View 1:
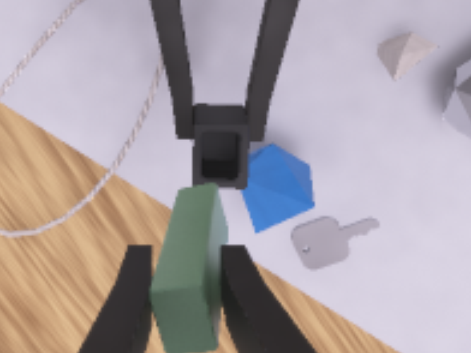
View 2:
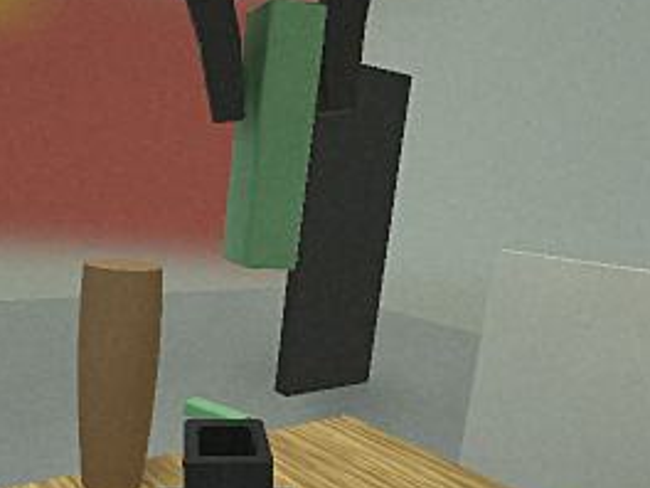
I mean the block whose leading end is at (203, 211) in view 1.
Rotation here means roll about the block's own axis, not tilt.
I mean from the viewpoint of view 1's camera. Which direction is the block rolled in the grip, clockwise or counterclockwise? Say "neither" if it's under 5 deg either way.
Counterclockwise
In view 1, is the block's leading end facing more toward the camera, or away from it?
Away
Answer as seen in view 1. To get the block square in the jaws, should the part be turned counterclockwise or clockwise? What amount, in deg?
Clockwise, 15 deg
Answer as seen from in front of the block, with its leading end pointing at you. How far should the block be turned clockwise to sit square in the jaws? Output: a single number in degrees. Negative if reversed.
-15
